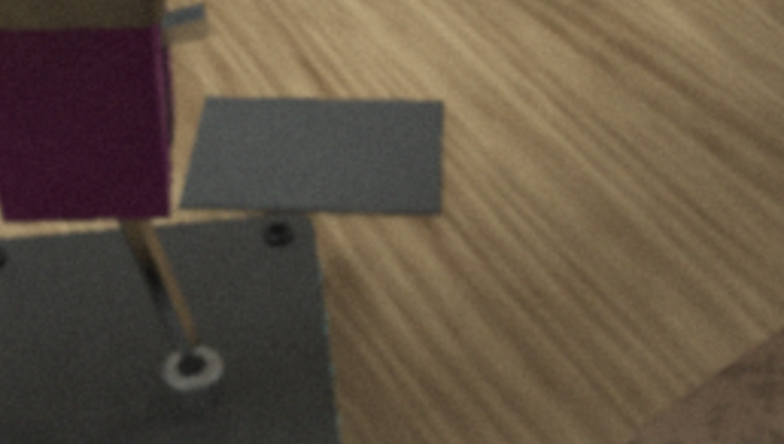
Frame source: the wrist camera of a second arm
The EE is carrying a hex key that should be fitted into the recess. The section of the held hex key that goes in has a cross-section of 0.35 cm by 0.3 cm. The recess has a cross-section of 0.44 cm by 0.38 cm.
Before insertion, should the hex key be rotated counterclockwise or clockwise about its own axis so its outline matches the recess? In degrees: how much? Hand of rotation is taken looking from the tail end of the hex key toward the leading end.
Can't tell exactly from this view: somewhere between 12° clockwise and 24° counterclockwise. I'd look again from closer, or from another side.
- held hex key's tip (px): x=187, y=347
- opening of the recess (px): x=191, y=365
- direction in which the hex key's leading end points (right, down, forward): [0.22, 0.67, 0.71]
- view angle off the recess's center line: 45°
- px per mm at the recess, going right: 8.1
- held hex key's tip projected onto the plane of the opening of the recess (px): x=191, y=366
